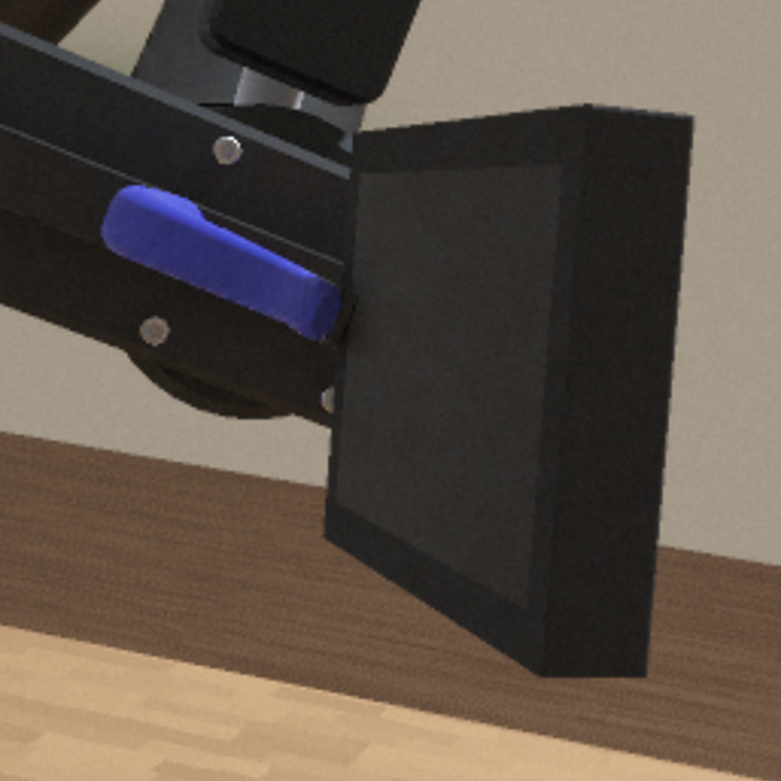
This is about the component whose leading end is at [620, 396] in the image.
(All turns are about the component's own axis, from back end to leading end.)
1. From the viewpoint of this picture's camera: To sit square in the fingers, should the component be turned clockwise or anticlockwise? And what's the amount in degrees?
clockwise, 17°
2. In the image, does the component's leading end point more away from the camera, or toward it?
toward
